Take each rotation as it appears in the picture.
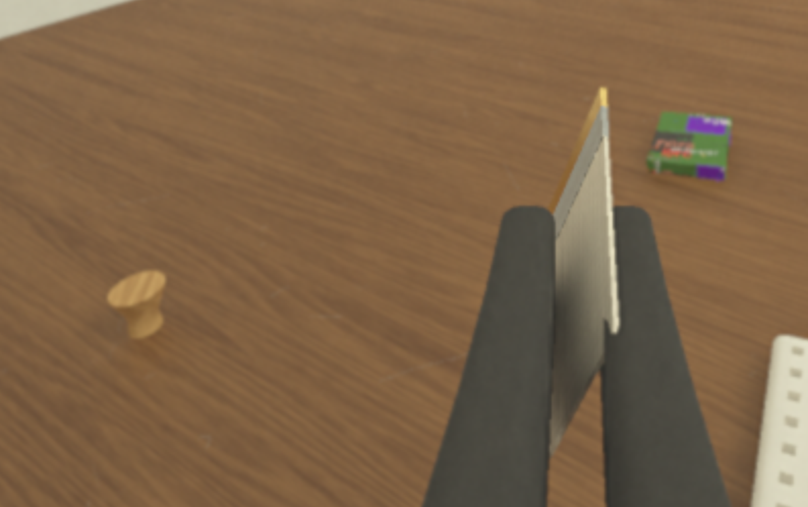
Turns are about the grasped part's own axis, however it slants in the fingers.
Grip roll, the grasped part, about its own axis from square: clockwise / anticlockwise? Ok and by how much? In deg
19 degrees clockwise
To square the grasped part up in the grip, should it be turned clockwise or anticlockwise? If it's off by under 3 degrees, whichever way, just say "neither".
anticlockwise
